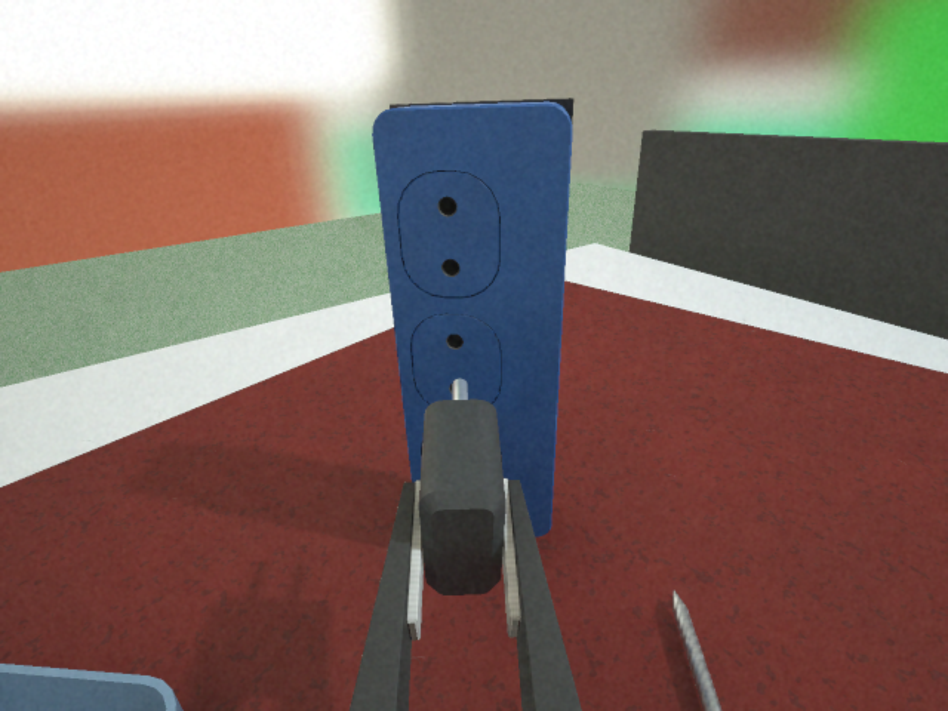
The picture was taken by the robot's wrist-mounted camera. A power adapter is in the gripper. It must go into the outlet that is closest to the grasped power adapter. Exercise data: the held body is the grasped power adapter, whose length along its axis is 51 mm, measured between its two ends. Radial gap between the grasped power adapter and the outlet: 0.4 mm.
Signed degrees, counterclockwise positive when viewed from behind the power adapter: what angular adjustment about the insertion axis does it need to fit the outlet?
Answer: +3
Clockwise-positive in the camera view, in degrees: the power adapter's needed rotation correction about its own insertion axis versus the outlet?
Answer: -3°
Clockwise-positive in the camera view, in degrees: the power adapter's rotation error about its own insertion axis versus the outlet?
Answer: 3°
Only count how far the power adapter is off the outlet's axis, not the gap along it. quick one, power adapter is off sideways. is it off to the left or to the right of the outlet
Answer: to the right
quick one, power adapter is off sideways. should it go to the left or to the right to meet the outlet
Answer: to the left
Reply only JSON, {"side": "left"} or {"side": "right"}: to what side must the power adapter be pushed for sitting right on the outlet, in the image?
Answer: {"side": "left"}
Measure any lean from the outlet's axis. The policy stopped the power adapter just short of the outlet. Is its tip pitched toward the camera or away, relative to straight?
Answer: Its tip is pitched toward the camera.
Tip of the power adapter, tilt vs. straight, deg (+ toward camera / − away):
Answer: 6°
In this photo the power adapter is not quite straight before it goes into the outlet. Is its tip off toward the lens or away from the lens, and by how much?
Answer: Toward the lens, 6°
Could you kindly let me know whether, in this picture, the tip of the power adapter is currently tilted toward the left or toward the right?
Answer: The tip is tilted toward the left.
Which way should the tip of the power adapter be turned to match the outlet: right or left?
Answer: Right
